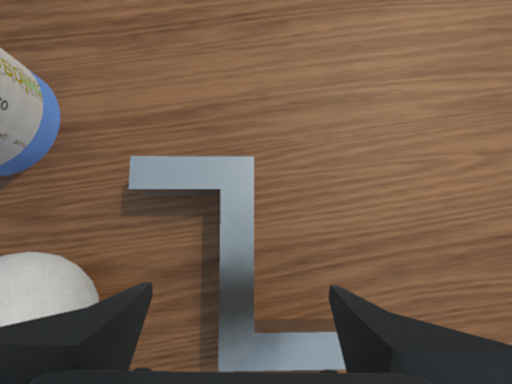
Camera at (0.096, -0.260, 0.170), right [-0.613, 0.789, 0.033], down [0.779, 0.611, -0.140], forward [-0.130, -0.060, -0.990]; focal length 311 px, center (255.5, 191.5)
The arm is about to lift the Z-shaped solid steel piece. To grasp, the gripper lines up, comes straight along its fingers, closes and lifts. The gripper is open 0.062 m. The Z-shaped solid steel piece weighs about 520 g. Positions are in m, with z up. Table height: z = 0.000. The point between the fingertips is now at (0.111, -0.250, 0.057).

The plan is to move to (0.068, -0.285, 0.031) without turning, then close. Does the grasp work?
No.
